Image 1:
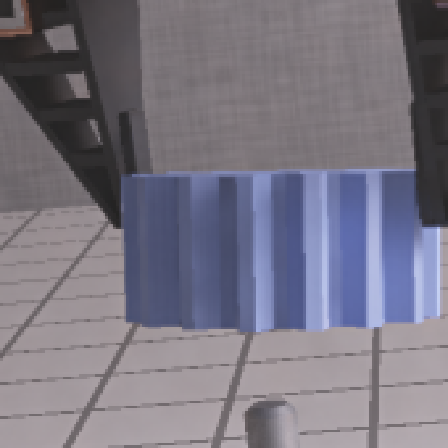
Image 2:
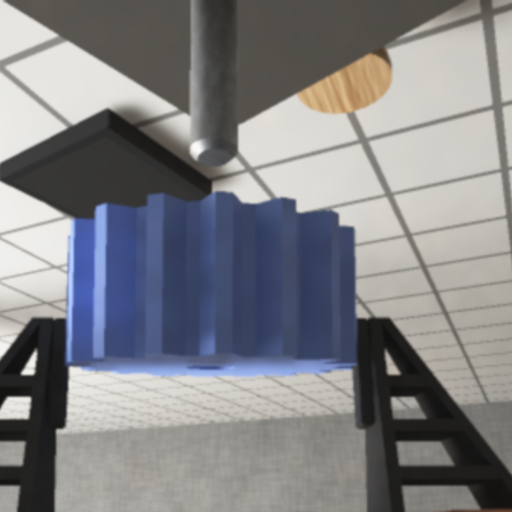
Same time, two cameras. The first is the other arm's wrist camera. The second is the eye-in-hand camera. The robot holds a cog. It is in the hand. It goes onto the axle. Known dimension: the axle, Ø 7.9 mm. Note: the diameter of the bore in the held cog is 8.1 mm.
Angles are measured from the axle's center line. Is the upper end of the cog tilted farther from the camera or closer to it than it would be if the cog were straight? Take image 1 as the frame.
farther
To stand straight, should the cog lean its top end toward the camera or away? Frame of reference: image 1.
toward
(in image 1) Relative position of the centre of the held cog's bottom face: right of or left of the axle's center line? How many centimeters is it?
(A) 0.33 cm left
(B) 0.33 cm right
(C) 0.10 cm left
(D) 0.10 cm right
B
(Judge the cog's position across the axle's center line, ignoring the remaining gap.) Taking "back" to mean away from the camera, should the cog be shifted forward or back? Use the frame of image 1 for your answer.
forward
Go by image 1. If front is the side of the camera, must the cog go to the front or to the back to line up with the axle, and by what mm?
To the front, 4.5 mm.
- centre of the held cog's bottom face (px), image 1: [282, 316]
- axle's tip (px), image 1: [269, 403]
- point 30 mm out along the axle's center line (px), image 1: [248, 202]
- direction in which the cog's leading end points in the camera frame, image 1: [0.02, 0.98, 0.19]
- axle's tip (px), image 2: [214, 158]
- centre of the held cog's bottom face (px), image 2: [211, 240]
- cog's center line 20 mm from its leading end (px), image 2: [210, 360]
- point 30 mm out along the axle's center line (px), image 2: [214, 336]
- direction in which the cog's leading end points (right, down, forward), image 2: [0.00, -1.00, 0.08]
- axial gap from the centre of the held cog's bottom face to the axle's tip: 1.19 cm
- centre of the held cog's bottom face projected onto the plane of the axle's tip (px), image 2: [211, 175]
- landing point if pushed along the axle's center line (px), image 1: [290, 393]
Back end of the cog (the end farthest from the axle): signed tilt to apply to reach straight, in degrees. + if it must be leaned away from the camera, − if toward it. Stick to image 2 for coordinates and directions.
-9°
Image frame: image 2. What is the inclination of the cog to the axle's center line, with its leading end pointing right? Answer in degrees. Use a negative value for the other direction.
0
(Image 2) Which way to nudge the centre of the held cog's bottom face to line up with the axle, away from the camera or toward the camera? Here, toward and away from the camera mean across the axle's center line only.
toward
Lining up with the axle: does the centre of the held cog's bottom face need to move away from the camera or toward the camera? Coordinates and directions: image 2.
toward
